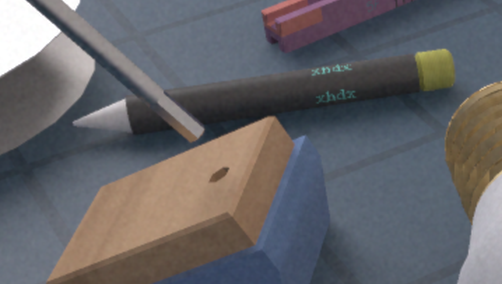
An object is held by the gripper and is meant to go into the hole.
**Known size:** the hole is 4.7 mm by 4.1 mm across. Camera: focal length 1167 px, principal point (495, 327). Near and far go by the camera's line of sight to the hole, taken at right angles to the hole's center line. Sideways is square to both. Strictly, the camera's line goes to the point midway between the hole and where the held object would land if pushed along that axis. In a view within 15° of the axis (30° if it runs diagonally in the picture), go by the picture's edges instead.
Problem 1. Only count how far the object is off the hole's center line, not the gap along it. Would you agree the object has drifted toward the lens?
No
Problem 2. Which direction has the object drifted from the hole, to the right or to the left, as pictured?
It has drifted to the right.
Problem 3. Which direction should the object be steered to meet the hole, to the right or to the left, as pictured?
It should be steered to the left.
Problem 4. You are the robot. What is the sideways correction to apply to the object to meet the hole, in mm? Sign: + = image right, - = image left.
-1.5 mm
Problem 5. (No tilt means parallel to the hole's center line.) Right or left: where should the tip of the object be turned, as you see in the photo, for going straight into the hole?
left
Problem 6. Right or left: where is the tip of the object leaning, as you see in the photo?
right
